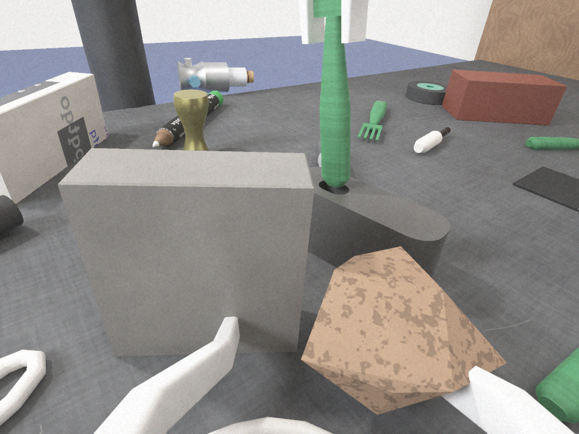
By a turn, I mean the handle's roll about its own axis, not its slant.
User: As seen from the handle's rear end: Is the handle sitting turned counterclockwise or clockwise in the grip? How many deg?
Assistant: 10.4° counterclockwise
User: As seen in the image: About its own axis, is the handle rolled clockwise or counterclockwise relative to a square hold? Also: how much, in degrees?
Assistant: 10.4° counterclockwise
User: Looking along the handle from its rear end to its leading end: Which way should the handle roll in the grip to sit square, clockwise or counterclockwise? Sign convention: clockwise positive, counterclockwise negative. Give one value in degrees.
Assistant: +10.4
